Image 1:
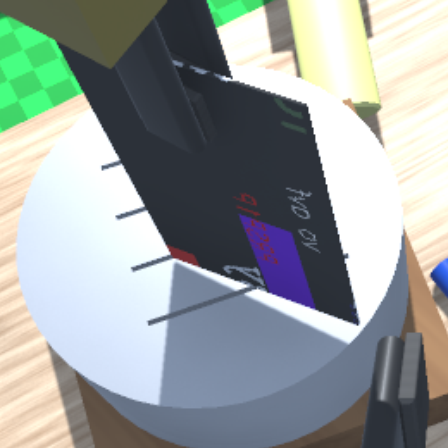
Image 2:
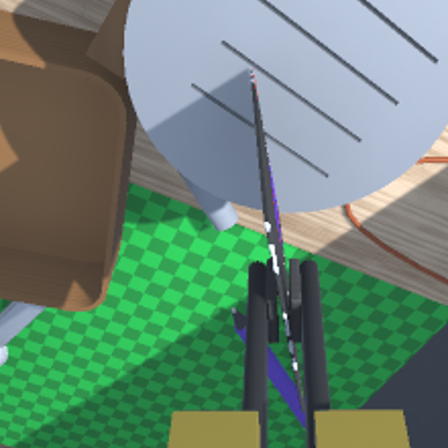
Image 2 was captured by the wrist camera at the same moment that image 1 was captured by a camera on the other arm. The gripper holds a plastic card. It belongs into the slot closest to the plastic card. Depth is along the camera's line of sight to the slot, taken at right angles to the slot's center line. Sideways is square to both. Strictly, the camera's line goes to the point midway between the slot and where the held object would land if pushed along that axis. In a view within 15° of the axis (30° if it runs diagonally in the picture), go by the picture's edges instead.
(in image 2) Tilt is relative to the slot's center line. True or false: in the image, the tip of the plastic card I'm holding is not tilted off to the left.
False

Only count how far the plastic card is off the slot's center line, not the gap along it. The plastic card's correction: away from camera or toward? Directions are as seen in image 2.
Toward the camera.

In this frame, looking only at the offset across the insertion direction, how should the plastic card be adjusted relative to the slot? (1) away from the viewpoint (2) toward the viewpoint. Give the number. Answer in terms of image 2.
2

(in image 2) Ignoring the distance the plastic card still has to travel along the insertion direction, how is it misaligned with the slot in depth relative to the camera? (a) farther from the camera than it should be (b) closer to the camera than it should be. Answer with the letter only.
a

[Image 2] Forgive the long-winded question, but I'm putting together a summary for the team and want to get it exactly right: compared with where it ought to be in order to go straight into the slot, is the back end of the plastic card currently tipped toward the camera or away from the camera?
Toward

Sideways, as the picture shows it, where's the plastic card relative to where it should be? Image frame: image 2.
Too far right

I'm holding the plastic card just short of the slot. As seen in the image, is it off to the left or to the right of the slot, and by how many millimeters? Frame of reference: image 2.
To the right, 1 mm

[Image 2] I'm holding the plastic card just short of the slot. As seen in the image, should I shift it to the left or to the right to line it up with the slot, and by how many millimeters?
To the left, 1 mm

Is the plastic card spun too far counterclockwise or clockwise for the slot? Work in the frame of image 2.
Clockwise

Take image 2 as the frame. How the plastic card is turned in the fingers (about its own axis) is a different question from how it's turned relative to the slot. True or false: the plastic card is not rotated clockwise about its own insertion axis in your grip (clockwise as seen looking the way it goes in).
True

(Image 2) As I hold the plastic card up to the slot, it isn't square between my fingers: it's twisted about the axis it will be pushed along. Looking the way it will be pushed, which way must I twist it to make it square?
Clockwise
